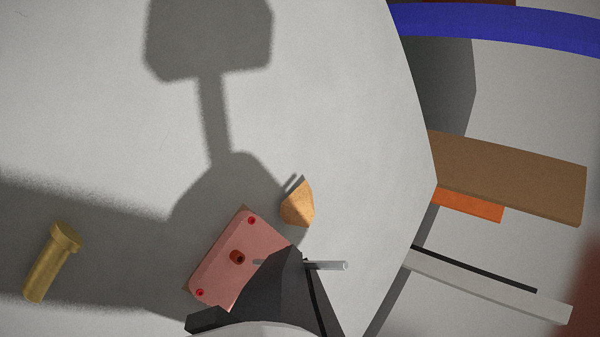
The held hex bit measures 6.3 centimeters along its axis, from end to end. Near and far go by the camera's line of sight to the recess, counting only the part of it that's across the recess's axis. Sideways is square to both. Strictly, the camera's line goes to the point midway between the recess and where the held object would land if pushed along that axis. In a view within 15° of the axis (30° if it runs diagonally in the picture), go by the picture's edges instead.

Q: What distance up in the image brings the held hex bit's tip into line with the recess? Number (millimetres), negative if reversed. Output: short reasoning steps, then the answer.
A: Leading end at (254,262), recess at (239,259)
Gap along the axis ≈ 13.8 mm
Pushed straight in, it lands at (242,253)
Its miss has a component of 6.3 px up in the image
Scale that way ≈ 1.55 px/mm
Offset = 6.3 / 1.55 = 4.1 mm
Answer: -4.1
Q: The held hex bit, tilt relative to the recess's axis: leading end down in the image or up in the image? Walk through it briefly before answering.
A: Leading end at (254,262)
50 mm back along its center line: (322,265)
If it were straight, that would be at (312,301)
The difference has a component of 35.6 px up in the image
At about 2.06 px/mm, that's 35.6 / 2.06 = 17.3 mm
Its back end leans asin(17.3 / 50) = 20° that way, so its leading end points down in the image
Answer: Down
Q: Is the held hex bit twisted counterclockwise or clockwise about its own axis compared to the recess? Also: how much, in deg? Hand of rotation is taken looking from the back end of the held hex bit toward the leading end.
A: Unclear from this view: probably between 43 degrees clockwise and 1 degree clockwise. I'd look again from closer, or from another side.
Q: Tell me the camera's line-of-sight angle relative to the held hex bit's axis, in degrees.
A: 40 degrees
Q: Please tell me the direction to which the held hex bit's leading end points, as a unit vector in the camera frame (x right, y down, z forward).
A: [-0.75, 0.20, 0.63]
